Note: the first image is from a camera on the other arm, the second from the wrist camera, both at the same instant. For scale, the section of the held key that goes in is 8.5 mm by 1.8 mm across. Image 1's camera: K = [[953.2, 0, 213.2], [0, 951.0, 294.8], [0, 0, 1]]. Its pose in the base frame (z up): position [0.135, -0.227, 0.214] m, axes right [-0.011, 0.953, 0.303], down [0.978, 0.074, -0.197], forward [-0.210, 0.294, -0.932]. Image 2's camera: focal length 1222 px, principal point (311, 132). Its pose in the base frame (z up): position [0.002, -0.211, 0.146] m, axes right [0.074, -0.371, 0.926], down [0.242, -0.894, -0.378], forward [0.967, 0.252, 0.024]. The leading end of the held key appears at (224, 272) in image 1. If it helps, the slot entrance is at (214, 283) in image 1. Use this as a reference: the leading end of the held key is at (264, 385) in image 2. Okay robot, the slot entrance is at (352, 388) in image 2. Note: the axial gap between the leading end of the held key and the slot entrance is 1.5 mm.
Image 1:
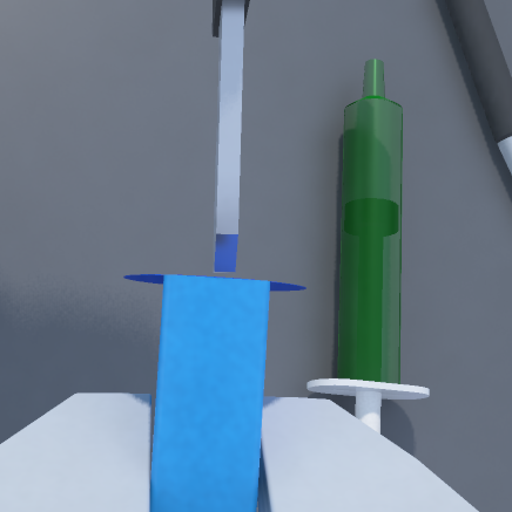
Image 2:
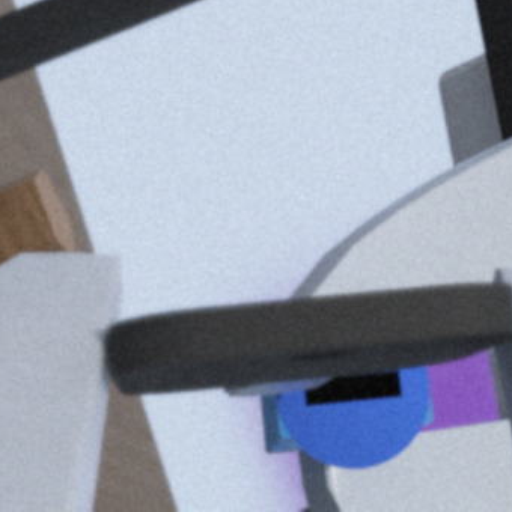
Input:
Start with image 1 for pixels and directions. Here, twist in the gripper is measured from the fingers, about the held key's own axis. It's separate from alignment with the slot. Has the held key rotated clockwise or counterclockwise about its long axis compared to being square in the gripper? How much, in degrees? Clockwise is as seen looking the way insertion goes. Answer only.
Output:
Counterclockwise, 7.6°

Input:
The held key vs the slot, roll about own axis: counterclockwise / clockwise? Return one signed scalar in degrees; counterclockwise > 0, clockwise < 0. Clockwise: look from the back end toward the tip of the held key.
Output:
0.5

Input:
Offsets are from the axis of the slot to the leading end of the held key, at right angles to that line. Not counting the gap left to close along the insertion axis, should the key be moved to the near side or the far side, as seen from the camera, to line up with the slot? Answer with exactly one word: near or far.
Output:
near

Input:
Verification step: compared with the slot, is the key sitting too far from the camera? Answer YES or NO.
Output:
YES

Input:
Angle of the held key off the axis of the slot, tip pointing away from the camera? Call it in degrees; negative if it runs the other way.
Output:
1.3

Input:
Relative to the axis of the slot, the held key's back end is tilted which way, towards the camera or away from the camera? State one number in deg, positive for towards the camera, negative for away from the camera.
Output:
1.3
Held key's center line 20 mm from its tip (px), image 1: (230, 47)
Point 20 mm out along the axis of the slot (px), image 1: (230, 35)
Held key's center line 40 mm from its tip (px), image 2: (313, 335)
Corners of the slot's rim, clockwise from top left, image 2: (303, 379), (399, 370), (402, 396), (305, 406)
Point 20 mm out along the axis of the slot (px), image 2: (383, 361)
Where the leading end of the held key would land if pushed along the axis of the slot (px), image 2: (264, 386)
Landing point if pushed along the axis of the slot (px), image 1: (223, 289)

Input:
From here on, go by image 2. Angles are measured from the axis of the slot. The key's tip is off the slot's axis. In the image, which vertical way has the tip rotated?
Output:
Up
